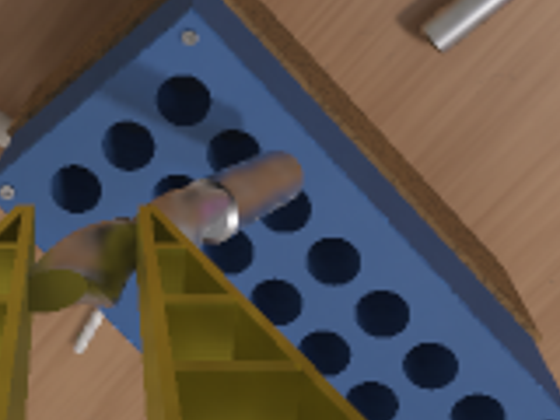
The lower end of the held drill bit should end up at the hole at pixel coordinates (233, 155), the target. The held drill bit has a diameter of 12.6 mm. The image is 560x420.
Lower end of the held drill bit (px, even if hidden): (278, 175)
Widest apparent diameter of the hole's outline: 55 px
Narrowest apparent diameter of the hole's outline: 50 px
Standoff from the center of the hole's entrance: 15.4 mm
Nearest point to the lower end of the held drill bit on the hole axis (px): (233, 179)
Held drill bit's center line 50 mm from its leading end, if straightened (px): (290, 284)
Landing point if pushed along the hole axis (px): (276, 150)
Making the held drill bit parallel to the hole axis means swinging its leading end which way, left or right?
Left
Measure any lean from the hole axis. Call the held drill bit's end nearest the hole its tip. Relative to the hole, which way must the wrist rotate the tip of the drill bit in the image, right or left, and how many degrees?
Left, 19 degrees
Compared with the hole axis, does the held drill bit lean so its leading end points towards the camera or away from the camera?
Away
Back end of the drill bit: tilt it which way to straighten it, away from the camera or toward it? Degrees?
Away from the camera, 15°
